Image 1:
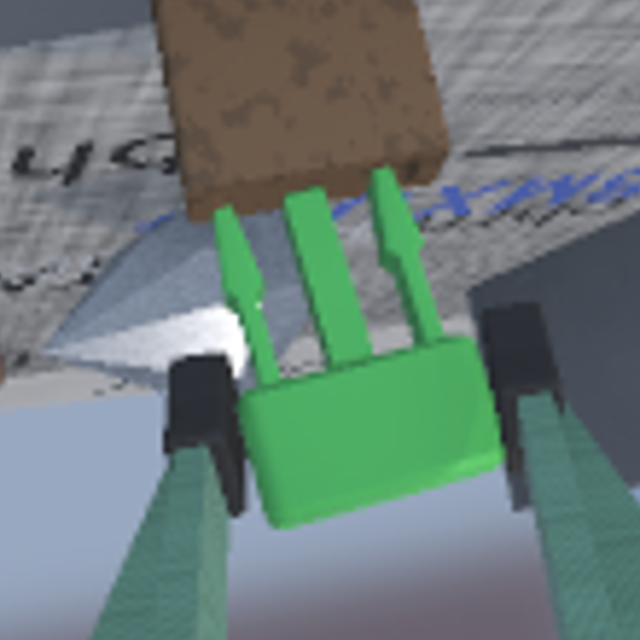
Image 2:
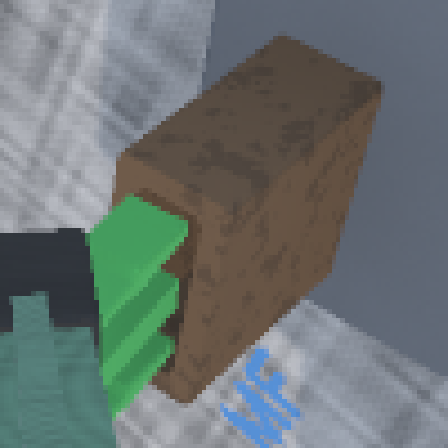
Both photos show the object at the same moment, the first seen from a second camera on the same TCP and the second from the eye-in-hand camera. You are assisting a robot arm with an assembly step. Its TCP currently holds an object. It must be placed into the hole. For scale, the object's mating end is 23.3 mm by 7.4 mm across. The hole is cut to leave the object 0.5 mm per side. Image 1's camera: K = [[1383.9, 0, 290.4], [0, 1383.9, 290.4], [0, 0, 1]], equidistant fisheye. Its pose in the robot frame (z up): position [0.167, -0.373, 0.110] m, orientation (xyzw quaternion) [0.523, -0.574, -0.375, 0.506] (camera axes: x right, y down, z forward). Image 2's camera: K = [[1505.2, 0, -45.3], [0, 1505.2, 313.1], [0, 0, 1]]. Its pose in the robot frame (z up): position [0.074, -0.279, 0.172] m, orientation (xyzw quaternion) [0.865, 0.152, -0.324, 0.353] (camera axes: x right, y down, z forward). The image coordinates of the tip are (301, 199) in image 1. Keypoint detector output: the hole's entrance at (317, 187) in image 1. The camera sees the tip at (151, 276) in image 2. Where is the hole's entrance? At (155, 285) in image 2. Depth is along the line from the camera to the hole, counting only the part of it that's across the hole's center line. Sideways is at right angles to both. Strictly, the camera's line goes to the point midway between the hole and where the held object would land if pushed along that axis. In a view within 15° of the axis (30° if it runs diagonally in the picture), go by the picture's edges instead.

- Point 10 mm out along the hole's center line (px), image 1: (334, 269)
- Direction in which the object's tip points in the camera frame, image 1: [-0.27, -0.92, 0.27]
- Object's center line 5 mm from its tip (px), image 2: (126, 304)
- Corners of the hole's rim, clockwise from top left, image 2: (138, 183), (203, 220), (171, 378), (113, 342)
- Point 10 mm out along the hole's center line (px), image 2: (99, 331)
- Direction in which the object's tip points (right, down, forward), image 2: [0.61, -0.60, 0.52]
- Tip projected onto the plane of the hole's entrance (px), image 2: (157, 271)
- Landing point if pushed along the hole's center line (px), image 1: (299, 190)
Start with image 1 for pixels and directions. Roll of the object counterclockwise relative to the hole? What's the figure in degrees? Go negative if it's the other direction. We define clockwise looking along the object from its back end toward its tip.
1
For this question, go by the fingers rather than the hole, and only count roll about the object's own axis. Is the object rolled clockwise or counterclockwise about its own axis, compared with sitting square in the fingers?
Clockwise
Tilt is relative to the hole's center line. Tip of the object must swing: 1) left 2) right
2
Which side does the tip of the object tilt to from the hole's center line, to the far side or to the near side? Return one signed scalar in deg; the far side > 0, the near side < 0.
4
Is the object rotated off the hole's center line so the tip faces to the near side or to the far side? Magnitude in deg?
Far side, 4°
